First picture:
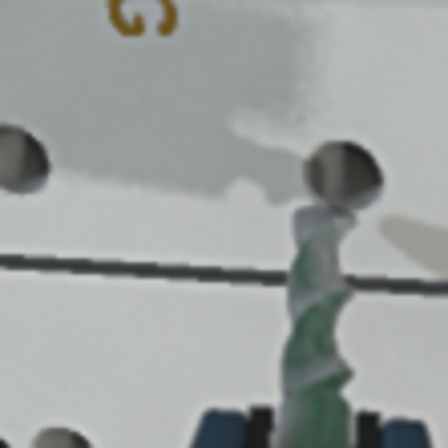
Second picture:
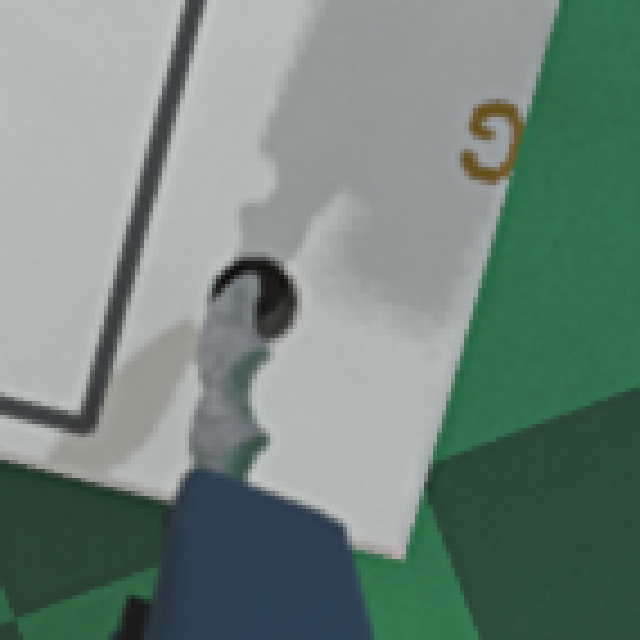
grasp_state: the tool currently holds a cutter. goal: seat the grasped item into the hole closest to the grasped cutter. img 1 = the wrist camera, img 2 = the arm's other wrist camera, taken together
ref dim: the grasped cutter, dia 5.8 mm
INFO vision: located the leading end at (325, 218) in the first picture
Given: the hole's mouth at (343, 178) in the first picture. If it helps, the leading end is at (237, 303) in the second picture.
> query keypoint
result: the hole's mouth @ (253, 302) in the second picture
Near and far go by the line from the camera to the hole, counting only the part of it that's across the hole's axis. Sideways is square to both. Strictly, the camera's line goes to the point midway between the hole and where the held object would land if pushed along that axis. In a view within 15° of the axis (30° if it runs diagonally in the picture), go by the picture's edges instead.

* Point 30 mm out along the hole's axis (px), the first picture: (228, 340)
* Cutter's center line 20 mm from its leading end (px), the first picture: (320, 319)
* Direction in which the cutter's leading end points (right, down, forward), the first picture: [0.02, -0.47, 0.88]
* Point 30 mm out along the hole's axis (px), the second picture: (266, 355)
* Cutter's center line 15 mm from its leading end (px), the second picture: (233, 386)
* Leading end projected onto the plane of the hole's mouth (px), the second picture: (236, 295)
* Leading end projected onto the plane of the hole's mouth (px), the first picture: (343, 193)
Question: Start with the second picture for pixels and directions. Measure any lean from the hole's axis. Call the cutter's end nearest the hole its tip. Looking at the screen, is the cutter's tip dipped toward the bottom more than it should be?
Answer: No
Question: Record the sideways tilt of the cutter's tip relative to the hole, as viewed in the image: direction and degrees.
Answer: Right, 2°
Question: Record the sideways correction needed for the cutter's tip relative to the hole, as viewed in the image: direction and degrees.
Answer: Left, 2°
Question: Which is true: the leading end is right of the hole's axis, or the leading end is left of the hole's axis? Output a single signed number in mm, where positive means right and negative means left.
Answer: -1.4
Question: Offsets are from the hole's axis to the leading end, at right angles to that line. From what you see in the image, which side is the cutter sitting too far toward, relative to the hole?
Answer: The left
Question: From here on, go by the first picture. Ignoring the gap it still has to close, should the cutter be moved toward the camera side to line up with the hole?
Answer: Yes
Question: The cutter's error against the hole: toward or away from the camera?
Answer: Away
